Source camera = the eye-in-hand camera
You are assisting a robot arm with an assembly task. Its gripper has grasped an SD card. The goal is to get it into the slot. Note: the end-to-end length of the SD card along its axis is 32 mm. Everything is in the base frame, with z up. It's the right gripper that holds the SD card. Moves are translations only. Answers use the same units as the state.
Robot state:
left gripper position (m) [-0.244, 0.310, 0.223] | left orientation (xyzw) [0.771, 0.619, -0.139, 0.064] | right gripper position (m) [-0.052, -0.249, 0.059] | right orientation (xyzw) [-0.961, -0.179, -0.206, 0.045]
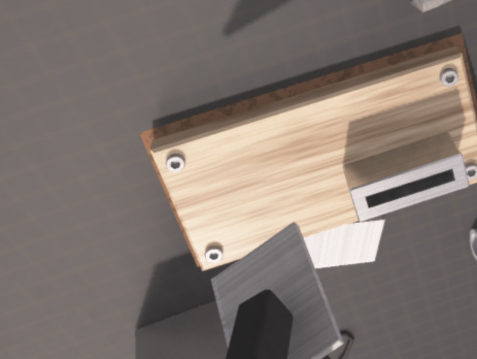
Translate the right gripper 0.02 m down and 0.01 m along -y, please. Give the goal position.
[-0.052, -0.259, 0.039]
